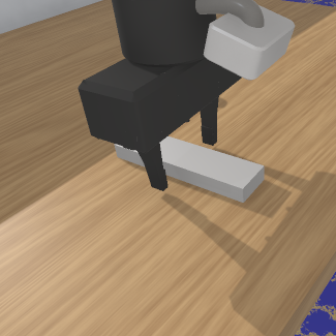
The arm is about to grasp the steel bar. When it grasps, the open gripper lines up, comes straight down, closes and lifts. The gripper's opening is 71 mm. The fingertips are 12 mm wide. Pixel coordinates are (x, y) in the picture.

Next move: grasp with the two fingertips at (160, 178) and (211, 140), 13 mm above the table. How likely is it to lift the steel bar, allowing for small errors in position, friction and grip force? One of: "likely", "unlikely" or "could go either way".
could go either way
